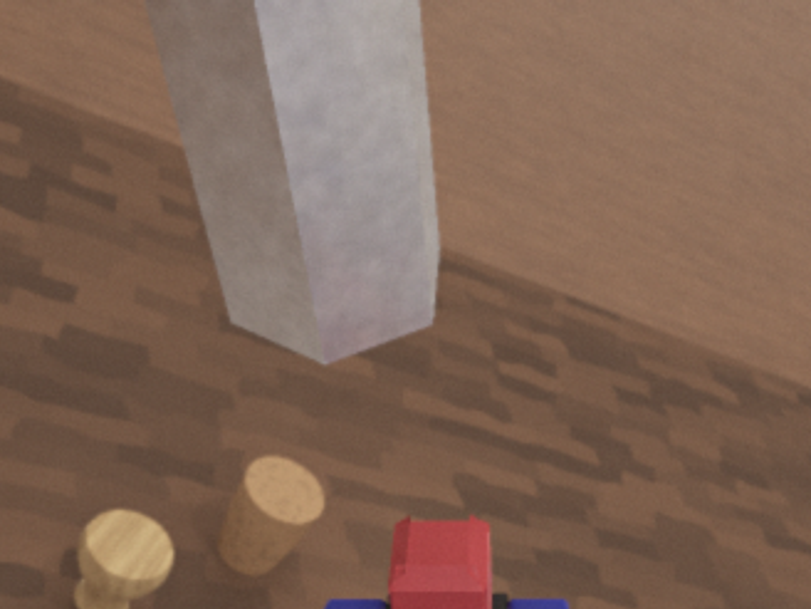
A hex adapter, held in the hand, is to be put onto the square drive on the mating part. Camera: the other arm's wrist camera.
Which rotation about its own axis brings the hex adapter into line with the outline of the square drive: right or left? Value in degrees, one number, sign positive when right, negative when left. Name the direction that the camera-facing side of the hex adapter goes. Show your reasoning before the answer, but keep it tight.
Across its leading end, its midline runs from [241, 287] to [436, 289]
Matched to the square drive, that would run from [240, 288] to [436, 288]
So it's rolled about 1° left
Final answer: 1

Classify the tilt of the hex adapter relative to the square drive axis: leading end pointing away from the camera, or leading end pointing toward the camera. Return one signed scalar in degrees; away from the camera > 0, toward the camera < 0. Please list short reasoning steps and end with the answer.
If it were straight, the hex adapter would be seen about 55° from end-on
It's seen about 50° from end-on
Its back end leans 55 - 50 = 5° toward the camera, so its leading end points away from the camera
Final answer: 5

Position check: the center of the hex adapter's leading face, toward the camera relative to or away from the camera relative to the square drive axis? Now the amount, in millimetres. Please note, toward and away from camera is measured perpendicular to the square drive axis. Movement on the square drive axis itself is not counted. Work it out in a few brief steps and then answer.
Leading end at [338, 288], square drive at [438, 543]
Gap along the axis ≈ 11.1 mm
Pushed straight on, it lands at [358, 418]
Its miss has a component of 132.5 px away from the camera
Scale that way ≈ 10.18 px/mm
Offset = 132.5 / 10.18 = 13.0 mm
Final answer: away, 13.0 mm

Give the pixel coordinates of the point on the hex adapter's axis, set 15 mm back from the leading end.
[301, 73]

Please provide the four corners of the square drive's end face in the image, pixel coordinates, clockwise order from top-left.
[401, 514], [479, 514], [477, 573], [395, 573]

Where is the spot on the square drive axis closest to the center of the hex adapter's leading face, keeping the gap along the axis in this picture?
[426, 412]
